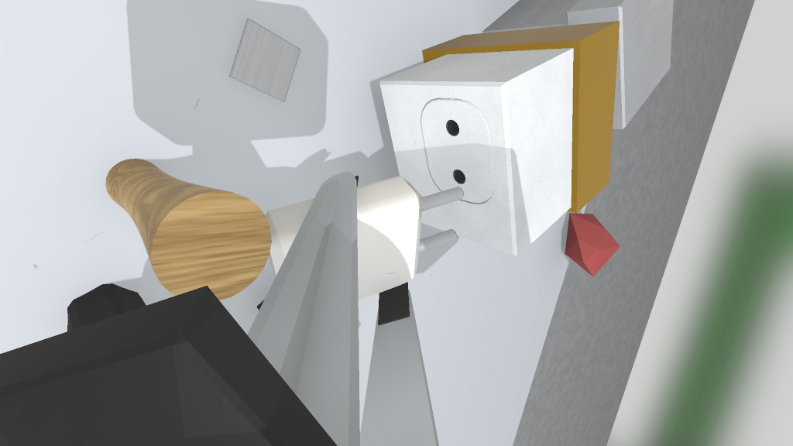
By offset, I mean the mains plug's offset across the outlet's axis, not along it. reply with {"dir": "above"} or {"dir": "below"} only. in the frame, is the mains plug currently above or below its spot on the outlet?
{"dir": "below"}
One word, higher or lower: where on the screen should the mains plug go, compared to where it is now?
higher
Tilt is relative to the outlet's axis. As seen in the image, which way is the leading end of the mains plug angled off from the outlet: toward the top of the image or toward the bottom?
bottom
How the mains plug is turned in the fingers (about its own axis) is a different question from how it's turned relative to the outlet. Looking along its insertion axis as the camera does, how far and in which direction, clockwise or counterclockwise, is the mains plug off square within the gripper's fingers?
It's 19° clockwise off square in the fingers.
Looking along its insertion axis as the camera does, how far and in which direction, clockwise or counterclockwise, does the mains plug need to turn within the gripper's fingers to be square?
It needs to turn 19° counterclockwise in the fingers.
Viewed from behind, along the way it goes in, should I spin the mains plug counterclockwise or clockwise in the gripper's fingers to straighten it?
counterclockwise
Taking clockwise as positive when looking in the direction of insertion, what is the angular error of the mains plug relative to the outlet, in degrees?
16°
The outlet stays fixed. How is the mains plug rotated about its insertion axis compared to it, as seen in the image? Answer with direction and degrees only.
clockwise 16 degrees
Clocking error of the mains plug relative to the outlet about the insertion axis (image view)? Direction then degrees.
CW 16 deg
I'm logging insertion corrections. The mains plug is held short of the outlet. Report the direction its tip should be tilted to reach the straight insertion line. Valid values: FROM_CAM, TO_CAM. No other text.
FROM_CAM
